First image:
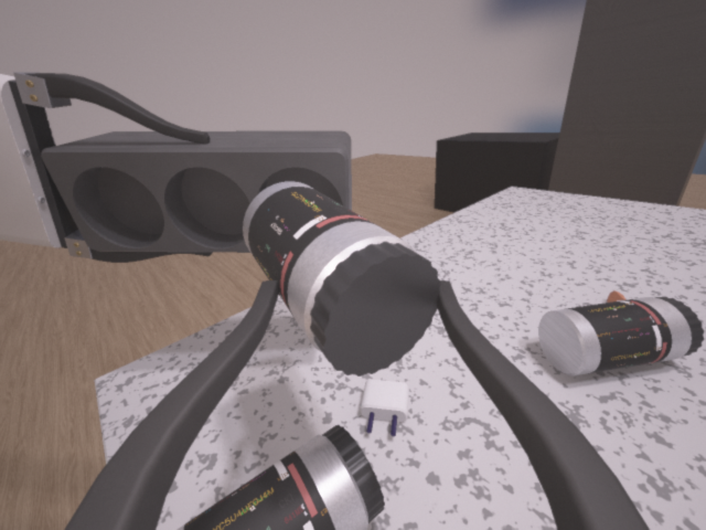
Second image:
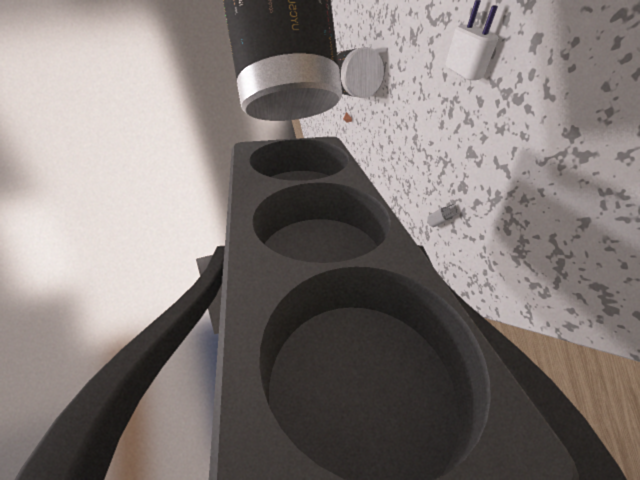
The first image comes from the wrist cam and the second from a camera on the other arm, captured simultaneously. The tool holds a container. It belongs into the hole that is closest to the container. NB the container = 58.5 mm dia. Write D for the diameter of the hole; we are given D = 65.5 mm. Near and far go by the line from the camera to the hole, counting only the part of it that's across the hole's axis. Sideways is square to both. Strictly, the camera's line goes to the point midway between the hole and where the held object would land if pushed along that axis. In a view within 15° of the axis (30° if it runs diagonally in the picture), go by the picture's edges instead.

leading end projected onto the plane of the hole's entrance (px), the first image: (296, 207)
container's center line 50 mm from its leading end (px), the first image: (320, 256)
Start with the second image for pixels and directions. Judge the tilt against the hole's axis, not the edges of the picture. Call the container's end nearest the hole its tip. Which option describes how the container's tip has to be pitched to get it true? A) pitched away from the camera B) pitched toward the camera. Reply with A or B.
A
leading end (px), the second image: (292, 106)
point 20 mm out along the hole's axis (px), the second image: (298, 126)
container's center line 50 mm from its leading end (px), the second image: (279, 12)
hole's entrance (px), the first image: (300, 211)
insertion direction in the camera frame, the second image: [-0.01, 0.77, 0.64]
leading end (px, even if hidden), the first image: (287, 225)
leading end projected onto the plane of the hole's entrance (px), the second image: (295, 159)
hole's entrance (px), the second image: (299, 157)
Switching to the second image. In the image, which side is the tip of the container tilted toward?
Right
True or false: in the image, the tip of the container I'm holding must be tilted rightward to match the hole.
False
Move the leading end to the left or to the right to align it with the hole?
right
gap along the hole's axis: 31.9 mm
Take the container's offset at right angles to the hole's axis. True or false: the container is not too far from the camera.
True
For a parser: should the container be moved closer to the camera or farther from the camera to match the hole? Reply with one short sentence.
It should be moved farther from the camera.
